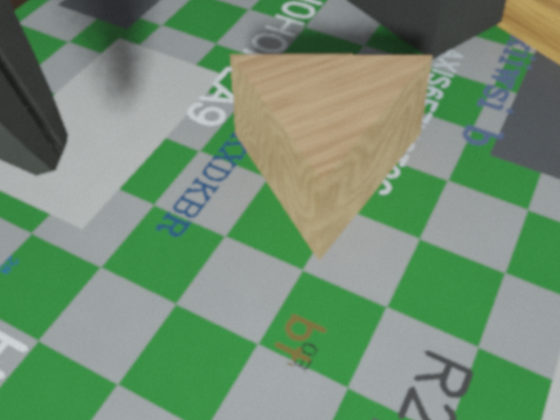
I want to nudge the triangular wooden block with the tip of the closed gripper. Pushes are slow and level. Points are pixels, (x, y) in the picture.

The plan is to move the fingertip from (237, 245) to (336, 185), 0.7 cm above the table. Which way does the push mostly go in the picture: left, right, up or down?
right

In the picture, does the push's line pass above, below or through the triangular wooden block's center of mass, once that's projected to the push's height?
Below it

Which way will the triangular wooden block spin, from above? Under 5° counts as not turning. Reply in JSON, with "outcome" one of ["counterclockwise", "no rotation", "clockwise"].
{"outcome": "counterclockwise"}
